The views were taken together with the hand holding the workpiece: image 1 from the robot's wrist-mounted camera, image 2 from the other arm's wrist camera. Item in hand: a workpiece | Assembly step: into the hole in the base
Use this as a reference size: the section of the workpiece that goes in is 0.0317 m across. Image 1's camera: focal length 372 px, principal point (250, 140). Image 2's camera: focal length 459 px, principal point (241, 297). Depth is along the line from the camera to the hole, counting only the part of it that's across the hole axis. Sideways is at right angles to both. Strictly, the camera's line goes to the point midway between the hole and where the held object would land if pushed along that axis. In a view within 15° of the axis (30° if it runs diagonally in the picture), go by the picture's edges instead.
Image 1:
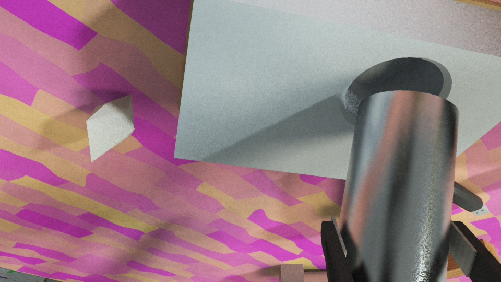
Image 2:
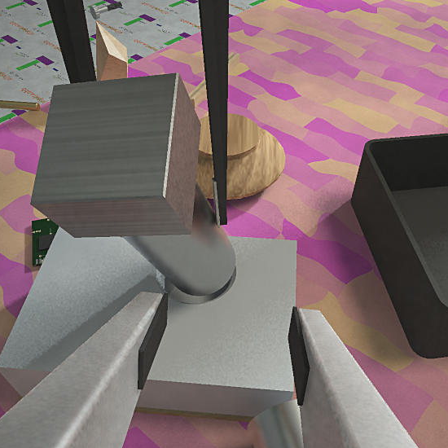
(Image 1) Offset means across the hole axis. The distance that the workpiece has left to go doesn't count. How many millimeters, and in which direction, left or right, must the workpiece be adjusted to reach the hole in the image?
2 mm, left
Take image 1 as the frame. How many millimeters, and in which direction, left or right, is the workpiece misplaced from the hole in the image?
2 mm, right
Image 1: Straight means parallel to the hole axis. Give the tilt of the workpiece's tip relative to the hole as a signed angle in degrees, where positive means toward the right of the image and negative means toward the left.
+21°
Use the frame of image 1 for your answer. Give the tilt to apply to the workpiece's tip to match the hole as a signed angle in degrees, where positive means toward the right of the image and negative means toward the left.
-21°
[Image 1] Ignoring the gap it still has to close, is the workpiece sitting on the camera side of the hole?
No
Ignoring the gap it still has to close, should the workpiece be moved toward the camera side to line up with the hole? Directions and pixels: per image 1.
Yes
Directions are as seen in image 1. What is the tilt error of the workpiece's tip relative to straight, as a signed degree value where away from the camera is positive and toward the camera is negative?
-10°
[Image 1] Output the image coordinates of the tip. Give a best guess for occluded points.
(406, 113)
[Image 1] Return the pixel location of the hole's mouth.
(394, 97)
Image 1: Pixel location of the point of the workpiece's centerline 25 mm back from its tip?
(397, 183)
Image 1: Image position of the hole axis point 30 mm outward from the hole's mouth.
(416, 171)
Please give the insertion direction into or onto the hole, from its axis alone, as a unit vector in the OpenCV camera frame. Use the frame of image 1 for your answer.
[0.00, -0.81, 0.59]
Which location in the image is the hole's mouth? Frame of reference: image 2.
(196, 271)
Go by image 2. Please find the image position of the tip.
(201, 262)
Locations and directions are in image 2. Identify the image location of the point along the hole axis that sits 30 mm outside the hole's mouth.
(190, 224)
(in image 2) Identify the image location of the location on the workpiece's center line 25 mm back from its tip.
(184, 240)
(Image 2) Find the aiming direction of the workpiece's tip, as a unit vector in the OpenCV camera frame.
[0.19, 0.28, 0.94]
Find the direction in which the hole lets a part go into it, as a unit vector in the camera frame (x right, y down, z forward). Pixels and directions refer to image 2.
[0.00, 0.60, 0.80]
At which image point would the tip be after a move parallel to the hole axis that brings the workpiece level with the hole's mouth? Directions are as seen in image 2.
(202, 271)
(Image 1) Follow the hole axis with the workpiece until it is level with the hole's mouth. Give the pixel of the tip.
(401, 98)
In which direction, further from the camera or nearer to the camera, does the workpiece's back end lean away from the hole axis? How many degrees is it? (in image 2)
19 degrees nearer
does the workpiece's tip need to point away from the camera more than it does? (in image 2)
no
